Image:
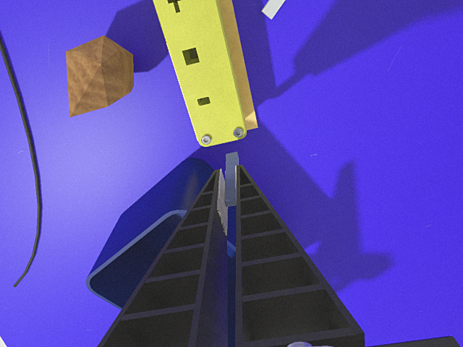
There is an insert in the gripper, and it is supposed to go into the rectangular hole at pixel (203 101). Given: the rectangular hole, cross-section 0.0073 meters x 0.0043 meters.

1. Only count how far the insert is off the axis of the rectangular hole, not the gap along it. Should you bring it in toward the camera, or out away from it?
In toward the camera
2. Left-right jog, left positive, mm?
20.5 mm
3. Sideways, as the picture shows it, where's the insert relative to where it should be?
Too far right
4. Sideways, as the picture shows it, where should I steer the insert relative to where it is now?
Further left
